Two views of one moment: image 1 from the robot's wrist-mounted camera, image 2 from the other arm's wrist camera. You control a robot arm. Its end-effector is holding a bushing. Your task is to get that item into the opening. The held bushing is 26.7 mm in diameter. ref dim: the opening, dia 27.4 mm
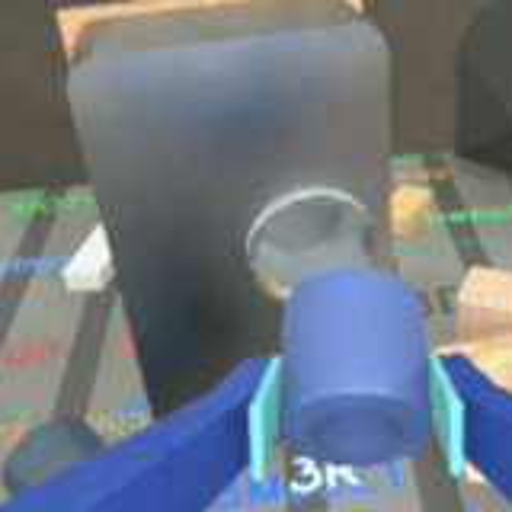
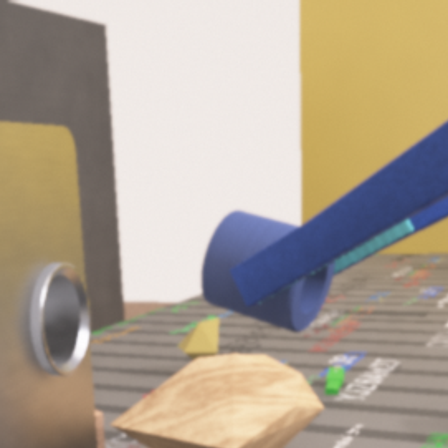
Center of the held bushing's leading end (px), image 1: [353, 312]
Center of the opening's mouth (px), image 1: [314, 252]
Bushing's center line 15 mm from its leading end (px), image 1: [354, 377]
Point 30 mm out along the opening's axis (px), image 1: [340, 320]
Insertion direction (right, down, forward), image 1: [-0.24, -0.52, 0.82]
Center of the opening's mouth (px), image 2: [67, 319]
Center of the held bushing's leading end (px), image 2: [226, 258]
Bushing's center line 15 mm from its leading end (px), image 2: [275, 272]
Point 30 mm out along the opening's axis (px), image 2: [160, 320]
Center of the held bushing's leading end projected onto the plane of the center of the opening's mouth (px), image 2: [60, 261]
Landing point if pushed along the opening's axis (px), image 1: [303, 193]
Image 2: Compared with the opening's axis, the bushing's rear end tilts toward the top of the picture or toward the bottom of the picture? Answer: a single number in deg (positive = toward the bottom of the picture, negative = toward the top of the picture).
16
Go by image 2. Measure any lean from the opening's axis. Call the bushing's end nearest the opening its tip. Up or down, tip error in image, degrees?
Up 16°
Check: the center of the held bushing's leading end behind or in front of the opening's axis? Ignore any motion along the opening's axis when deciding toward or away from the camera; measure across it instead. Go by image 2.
In front
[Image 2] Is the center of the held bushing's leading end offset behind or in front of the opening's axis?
In front
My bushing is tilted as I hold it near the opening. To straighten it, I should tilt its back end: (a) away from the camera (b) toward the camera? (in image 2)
a
